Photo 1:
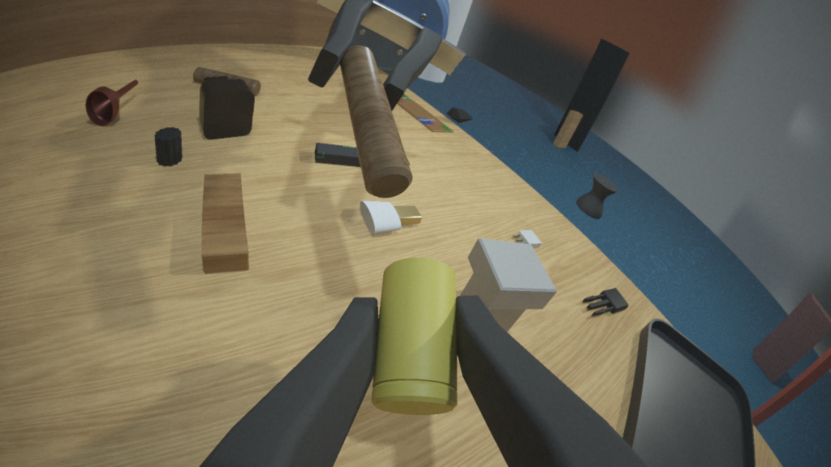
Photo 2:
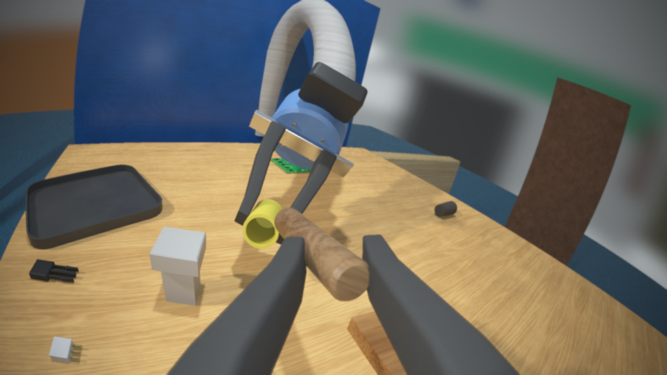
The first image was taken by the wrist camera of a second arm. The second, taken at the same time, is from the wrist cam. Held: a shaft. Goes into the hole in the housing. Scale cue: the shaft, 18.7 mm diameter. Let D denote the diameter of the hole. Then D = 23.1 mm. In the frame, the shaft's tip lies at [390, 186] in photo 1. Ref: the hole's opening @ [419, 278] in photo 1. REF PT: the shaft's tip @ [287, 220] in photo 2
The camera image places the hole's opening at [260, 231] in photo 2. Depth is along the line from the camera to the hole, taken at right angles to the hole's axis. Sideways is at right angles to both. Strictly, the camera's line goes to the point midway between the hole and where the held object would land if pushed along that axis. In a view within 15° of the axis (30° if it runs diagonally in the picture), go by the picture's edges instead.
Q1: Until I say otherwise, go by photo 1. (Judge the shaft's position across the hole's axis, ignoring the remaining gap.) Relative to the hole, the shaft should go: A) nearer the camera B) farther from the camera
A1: B

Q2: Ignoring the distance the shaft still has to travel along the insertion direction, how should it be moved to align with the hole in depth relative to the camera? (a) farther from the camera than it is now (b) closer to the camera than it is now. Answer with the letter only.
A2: a

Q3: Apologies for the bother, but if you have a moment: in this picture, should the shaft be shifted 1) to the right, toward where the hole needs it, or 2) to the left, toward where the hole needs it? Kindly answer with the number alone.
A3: 1

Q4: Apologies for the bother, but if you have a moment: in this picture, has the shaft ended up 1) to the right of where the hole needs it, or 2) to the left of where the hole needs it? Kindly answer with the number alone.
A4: 2

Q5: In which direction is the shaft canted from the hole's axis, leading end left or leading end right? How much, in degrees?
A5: right, 17 degrees

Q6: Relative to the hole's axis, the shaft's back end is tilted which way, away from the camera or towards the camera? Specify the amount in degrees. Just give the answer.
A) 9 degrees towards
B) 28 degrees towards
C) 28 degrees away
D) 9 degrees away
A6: A

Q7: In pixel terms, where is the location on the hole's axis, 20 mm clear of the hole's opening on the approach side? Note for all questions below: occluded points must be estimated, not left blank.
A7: [420, 237]

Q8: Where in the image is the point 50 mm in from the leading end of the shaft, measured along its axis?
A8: [368, 103]

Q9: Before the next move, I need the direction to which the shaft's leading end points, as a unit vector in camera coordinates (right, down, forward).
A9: [0.25, 0.85, -0.46]

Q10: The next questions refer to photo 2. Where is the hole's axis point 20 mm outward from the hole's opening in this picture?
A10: [256, 241]

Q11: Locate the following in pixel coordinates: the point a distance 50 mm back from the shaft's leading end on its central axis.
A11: [314, 246]

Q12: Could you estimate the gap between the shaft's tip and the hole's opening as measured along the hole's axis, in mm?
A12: 24.3 mm

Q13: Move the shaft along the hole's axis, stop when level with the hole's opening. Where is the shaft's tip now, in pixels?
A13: [289, 210]

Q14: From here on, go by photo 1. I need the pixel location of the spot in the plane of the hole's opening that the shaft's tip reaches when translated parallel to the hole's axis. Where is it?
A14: [384, 236]

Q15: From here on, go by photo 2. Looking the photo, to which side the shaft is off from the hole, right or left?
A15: Right

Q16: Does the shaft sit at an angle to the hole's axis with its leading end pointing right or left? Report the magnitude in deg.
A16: left, 18 degrees

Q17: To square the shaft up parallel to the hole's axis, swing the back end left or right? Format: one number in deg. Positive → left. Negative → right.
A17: 18

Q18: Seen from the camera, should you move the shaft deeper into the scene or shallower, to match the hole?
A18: Deeper
